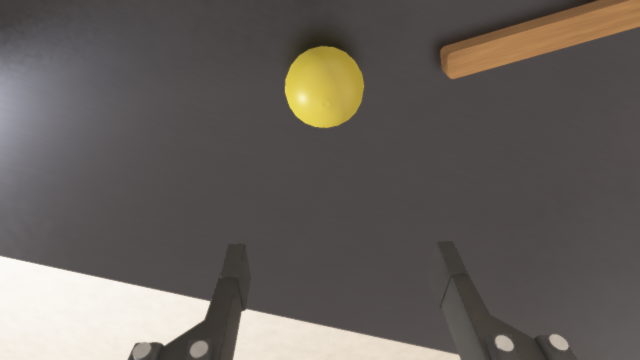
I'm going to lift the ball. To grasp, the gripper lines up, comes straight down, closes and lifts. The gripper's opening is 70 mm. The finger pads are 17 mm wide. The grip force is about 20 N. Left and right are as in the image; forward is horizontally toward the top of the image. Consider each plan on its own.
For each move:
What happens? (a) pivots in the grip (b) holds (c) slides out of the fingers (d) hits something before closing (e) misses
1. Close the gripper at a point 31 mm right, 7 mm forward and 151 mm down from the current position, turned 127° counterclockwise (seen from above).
d
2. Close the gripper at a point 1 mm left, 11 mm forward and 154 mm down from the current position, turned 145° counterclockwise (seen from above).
b
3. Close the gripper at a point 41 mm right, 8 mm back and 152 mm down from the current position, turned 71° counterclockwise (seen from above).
e
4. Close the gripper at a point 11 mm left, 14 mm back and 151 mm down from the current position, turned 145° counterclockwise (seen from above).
c
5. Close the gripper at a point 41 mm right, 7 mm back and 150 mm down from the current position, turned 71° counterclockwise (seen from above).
e
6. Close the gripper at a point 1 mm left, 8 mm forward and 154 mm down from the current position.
b
